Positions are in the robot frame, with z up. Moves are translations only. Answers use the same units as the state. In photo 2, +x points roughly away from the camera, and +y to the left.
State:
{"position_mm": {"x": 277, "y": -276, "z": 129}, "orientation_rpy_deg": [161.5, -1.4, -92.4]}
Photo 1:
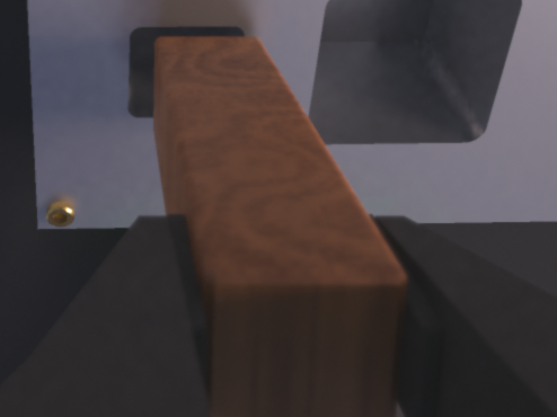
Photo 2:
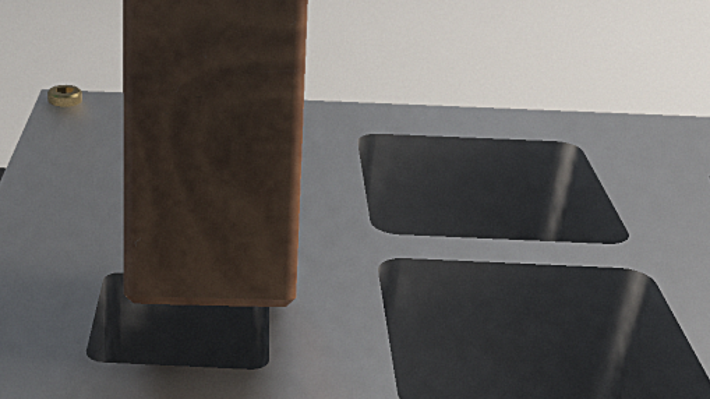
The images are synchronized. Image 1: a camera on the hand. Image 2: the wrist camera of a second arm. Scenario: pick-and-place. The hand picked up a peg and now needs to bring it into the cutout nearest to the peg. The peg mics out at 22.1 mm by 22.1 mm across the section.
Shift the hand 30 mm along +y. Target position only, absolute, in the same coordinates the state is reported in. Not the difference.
{"x": 277, "y": -246, "z": 129}

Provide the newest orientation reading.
[161.5, -1.4, -92.4]
